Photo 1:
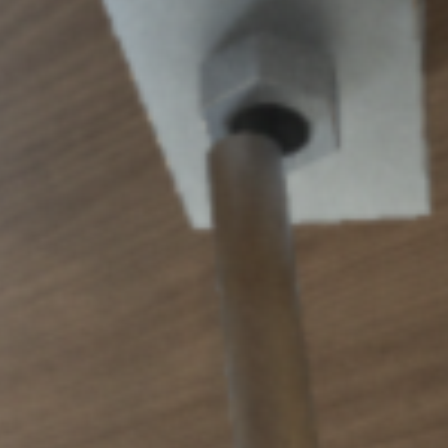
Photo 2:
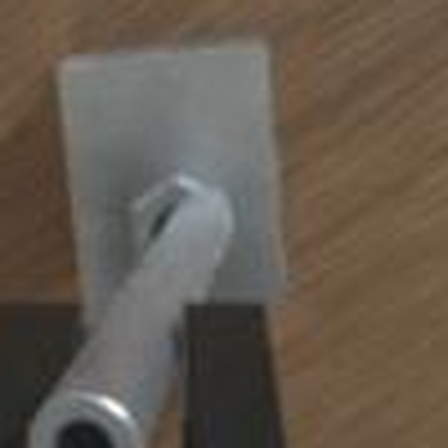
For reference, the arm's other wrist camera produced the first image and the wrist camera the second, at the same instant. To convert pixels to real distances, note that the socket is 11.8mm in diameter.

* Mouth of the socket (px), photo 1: (271, 131)
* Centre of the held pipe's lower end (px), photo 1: (244, 158)
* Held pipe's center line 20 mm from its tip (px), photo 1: (258, 280)
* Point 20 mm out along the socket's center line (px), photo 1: (268, 254)
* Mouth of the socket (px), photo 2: (182, 233)
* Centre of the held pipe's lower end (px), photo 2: (203, 220)
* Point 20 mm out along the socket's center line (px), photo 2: (182, 257)
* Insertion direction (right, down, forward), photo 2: [0.00, -0.24, 0.97]
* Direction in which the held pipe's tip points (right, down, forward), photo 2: [0.12, -0.23, 0.96]
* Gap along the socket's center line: 2.2 mm
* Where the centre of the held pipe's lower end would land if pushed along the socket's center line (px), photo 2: (203, 217)
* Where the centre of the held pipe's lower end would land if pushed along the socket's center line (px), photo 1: (244, 145)
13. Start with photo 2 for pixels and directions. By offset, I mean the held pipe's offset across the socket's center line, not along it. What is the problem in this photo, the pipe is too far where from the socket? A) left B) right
B
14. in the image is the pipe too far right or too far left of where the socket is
too far right
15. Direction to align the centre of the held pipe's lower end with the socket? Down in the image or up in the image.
Down
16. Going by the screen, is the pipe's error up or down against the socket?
The error is up on the screen.
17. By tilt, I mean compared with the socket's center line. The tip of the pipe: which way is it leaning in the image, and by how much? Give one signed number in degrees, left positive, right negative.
-7°
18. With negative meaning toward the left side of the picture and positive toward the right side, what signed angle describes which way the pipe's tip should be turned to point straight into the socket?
-7°
